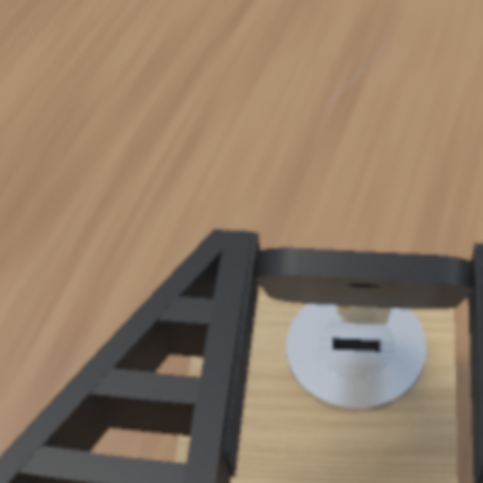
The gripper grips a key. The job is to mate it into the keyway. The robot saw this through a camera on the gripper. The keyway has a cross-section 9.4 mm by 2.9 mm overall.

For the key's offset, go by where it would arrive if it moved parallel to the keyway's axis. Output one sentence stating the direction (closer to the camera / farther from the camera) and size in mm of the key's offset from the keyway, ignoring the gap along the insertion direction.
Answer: The key is 1.1 mm farther from the camera.

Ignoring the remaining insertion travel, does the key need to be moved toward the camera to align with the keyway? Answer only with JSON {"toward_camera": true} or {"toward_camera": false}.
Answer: {"toward_camera": true}

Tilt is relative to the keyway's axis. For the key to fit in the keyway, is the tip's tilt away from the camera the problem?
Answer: Yes

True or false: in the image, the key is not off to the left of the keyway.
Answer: True
